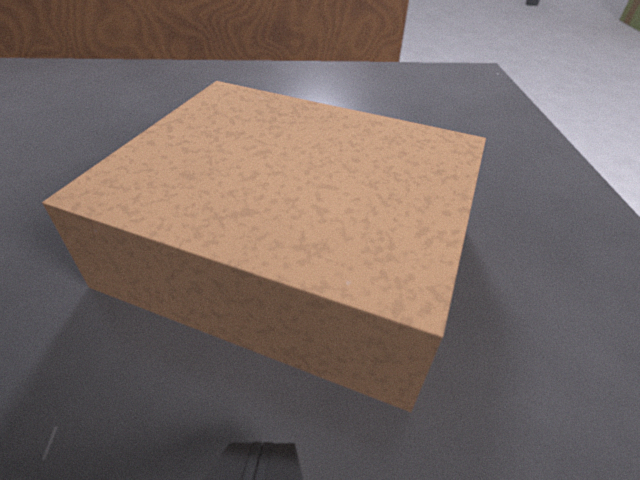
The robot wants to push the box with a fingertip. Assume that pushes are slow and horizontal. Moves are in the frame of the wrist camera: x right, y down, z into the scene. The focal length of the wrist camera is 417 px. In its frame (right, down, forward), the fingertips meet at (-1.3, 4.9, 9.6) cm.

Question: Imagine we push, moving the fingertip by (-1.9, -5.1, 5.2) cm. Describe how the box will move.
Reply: It slides, and turns clockwise by about 20° (seen from above).

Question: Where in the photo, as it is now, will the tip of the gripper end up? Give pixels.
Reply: (229, 234)

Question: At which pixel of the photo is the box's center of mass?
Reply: (292, 210)

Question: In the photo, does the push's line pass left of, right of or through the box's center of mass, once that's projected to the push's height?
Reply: Left of it
